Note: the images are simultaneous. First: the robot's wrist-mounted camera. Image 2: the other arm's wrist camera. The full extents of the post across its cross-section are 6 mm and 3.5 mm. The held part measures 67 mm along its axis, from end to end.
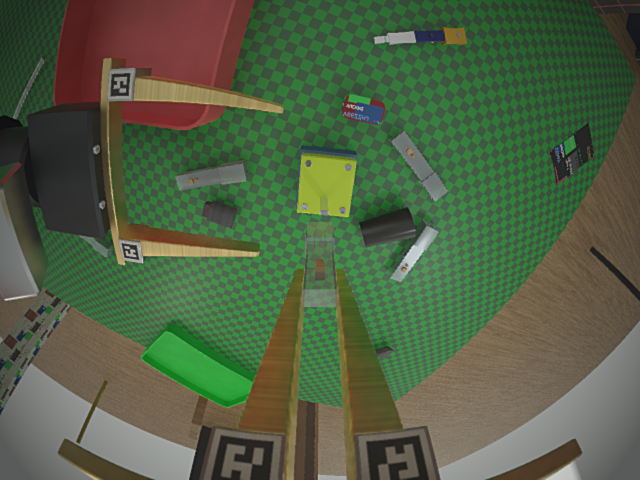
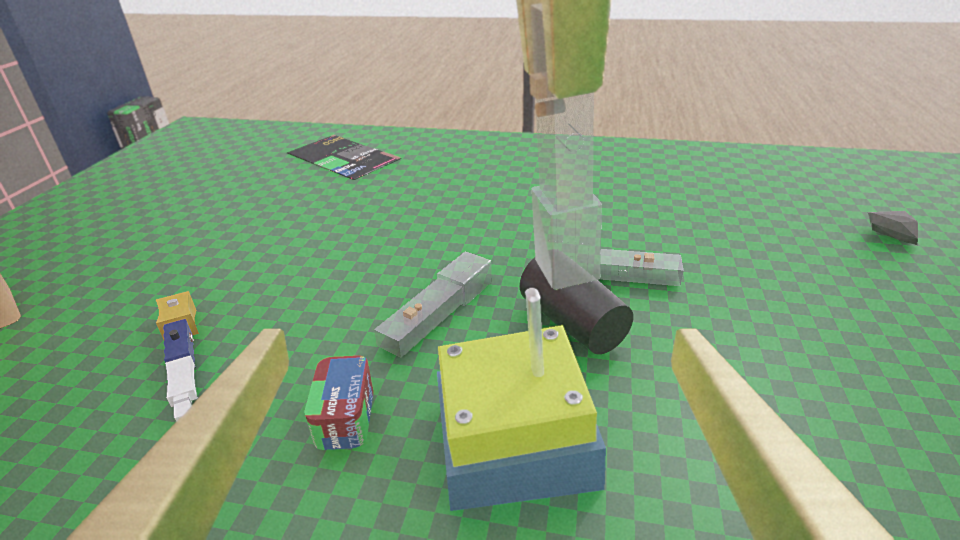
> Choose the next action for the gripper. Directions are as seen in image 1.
Turn the held part 6° clockwise, as seen from its rear end. Move the held part 3 mm to the right and 9 mm nearer to the camera. Then slide it straight on.
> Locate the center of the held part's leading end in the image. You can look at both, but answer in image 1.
(320, 231)
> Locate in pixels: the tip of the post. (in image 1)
(324, 213)
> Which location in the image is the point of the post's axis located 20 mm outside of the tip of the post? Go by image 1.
(325, 225)
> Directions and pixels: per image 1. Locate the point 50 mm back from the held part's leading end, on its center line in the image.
(320, 276)
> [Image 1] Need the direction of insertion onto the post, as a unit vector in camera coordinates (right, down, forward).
[0.00, -0.44, 0.90]
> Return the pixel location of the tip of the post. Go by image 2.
(532, 292)
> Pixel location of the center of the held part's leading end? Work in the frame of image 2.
(566, 269)
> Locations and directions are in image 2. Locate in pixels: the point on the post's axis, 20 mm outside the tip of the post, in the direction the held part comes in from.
(528, 232)
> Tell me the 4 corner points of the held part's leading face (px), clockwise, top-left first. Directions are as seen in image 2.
(534, 259), (579, 249), (601, 279), (553, 290)
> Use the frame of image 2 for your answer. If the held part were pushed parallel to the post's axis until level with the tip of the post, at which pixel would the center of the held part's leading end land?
(567, 290)
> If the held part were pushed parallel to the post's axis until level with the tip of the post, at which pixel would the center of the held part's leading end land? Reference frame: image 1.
(320, 226)
